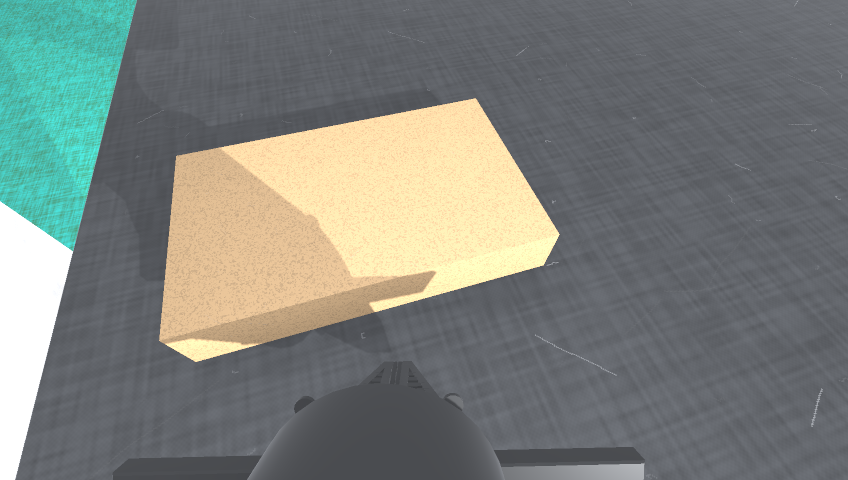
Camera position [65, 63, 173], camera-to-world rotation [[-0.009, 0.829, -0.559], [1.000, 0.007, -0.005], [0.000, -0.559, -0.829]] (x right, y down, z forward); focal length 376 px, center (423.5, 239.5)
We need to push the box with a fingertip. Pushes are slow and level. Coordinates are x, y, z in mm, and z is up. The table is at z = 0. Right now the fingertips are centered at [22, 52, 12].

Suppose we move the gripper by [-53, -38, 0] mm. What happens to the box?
It slides, and turns clockwise by about 15° (seen from above).
